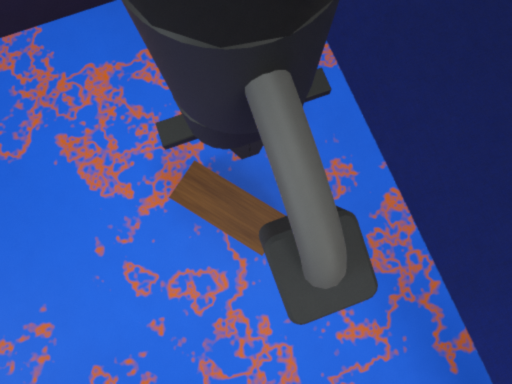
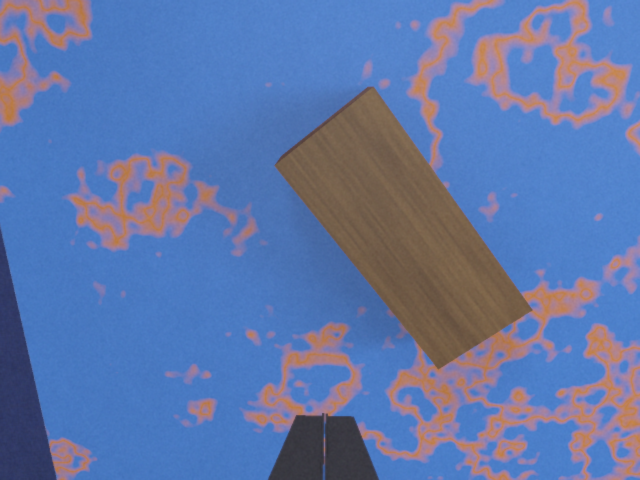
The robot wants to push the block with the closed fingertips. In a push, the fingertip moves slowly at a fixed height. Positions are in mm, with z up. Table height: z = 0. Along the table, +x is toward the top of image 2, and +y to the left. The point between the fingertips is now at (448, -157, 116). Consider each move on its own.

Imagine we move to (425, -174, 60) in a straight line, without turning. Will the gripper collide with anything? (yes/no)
no

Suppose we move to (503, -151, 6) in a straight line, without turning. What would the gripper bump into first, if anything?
The block

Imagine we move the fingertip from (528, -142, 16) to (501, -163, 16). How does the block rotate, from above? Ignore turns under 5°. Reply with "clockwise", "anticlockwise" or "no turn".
no turn
